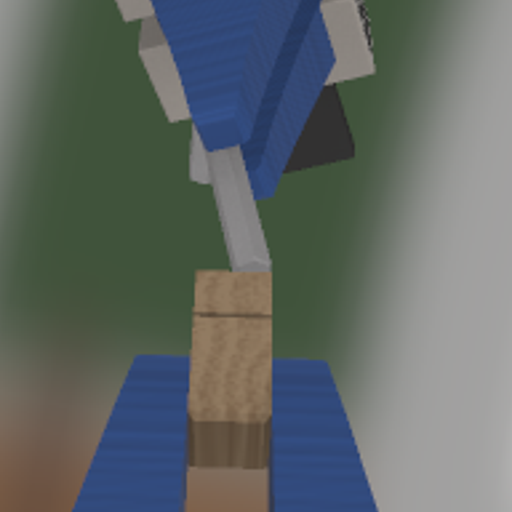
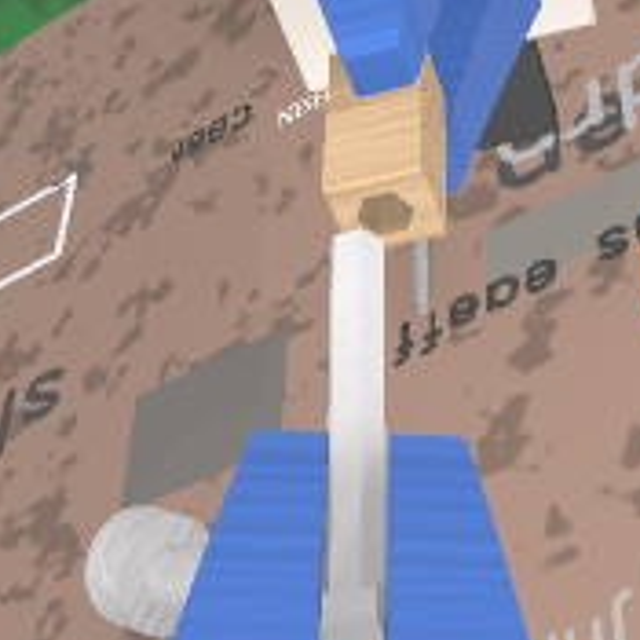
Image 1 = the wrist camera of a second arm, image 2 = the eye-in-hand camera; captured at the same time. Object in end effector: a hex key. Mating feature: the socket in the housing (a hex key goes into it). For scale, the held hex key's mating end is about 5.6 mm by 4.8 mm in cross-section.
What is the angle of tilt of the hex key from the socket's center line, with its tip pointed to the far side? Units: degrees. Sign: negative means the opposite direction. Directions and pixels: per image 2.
-10.5
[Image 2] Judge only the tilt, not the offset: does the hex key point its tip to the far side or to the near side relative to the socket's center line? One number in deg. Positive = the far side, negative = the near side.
-10.5
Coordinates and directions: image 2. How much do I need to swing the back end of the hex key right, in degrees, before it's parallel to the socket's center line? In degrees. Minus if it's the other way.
-1.4
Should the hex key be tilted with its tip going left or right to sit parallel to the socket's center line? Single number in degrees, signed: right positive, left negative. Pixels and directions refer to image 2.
1.4
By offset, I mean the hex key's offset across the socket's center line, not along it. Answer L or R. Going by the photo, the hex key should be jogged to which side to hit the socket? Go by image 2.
R
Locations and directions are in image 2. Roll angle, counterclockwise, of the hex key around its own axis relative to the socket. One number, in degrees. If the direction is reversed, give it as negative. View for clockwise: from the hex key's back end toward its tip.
4.3
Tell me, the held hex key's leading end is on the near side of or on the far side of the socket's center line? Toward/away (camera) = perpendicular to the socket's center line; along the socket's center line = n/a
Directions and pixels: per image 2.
near side
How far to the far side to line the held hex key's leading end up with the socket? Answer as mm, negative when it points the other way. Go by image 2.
1.9
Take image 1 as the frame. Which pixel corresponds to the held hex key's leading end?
(253, 273)
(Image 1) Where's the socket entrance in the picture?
(233, 297)
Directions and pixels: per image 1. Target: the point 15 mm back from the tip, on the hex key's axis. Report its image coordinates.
(235, 203)
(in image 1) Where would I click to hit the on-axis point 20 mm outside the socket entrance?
(236, 196)
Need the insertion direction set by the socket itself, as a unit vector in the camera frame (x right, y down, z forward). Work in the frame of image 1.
[-0.02, 0.70, -0.72]
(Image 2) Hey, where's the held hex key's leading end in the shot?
(356, 243)
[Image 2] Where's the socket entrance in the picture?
(385, 214)
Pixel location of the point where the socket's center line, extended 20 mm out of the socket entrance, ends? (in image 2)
(382, 357)
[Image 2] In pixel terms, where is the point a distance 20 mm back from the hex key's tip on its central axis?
(356, 418)
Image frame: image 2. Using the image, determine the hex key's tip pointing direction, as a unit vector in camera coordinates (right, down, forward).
[0.01, -0.81, 0.58]
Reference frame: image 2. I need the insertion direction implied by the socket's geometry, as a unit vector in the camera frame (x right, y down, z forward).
[0.03, -0.69, 0.72]
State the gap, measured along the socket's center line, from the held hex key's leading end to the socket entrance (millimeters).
6.6 mm
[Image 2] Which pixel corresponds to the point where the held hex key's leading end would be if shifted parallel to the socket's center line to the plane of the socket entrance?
(358, 199)
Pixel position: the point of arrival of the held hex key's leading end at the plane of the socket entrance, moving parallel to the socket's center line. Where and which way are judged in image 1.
(252, 308)
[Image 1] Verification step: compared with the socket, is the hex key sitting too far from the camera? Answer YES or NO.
YES
